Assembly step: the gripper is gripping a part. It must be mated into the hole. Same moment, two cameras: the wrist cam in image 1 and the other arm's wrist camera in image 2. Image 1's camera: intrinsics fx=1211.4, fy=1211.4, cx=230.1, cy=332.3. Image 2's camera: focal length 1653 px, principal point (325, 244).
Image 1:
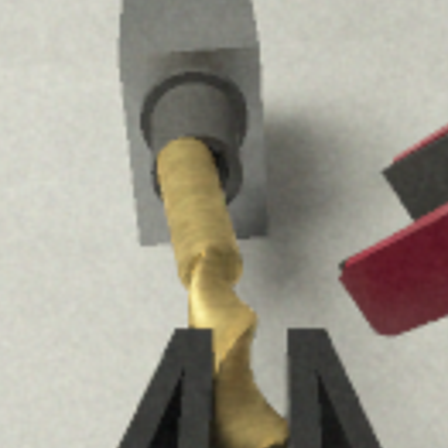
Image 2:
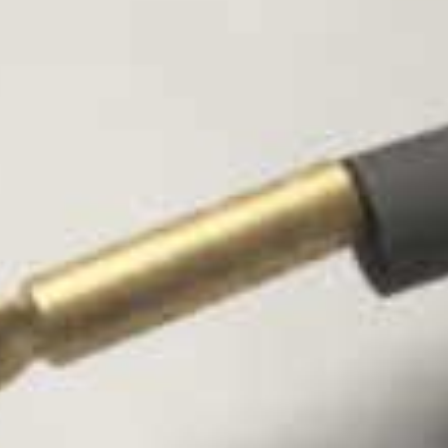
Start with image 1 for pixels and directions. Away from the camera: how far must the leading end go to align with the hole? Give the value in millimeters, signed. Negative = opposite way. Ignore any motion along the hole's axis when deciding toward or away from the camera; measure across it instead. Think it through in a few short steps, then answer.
Image 1: leading end at (184, 161), hole at (197, 176)
Image 2: leading end at (351, 197), hole at (362, 228)
Let g be the gap along the axis, d the offset away from image 1's camera, and s the offset to the right in image 1
s ≈ -1.9 mm
In image 1 it looks -2.4 mm out along the axis: 0.47 g + 0.88 d + 0.01 s = -2.4
In image 2 it looks 0.1 mm out along the axis: 0.97 g + 0.22 d - 0.13 s = 0.1
Solving: g = 0.5 mm, d = -3.0 mm
So: 3.0

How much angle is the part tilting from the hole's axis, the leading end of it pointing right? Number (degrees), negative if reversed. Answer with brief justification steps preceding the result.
Leading end at (184, 161)
50 mm back along its center line: (229, 344)
If it were straight, that would be at (191, 349)
The difference has a component of 38.3 px right
At about 8.16 px/mm, that's 38.3 / 8.16 = 4.7 mm
Its back end leans asin(4.7 / 50) = 5° that way, so its leading end points left
So: -5

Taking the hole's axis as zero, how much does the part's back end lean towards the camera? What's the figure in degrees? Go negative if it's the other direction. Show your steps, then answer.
If it were straight, the part would be seen about 27° from end-on
It's seen about 27° from end-on
Its back end leans 27 - 27 = 0°
So: 0

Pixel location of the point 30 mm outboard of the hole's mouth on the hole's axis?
(202, 278)

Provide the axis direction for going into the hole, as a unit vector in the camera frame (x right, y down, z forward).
[-0.05, -0.58, 0.82]

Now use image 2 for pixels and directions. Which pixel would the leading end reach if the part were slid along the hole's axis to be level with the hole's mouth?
(356, 196)

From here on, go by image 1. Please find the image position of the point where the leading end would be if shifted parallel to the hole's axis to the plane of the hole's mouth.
(184, 160)

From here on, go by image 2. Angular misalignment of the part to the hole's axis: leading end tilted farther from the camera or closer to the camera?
Farther

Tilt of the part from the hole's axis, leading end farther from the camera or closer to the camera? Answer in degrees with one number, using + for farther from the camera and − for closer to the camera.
3
